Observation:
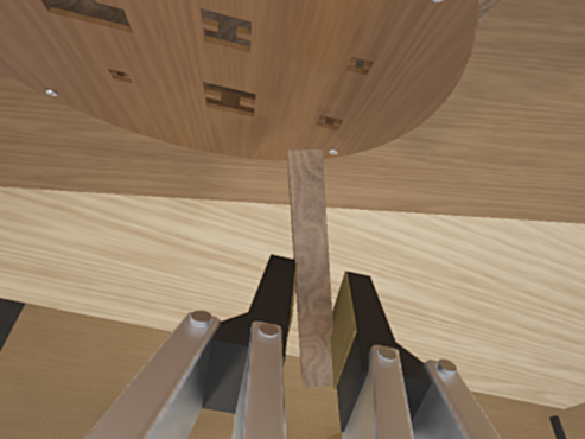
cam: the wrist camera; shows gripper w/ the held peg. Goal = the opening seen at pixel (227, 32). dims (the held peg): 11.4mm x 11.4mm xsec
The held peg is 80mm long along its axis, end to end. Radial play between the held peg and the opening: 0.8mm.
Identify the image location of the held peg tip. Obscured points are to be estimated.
[303, 153]
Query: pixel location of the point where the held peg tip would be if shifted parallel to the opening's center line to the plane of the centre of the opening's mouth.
[311, 97]
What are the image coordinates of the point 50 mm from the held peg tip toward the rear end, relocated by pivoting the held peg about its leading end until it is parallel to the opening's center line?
[284, 297]
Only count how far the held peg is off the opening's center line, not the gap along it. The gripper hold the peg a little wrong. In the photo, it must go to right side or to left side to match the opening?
Left side
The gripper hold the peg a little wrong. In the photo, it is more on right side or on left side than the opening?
Right side
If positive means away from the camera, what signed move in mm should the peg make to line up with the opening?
-23.2 mm
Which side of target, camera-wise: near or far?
Far.
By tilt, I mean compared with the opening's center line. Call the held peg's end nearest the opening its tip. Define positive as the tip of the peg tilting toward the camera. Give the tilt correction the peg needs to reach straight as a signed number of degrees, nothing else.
-4
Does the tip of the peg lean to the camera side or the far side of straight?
It leans to the camera side, by 4°.
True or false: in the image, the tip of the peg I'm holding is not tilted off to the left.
False
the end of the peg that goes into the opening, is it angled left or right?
left
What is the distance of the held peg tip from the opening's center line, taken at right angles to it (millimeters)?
36.3 mm
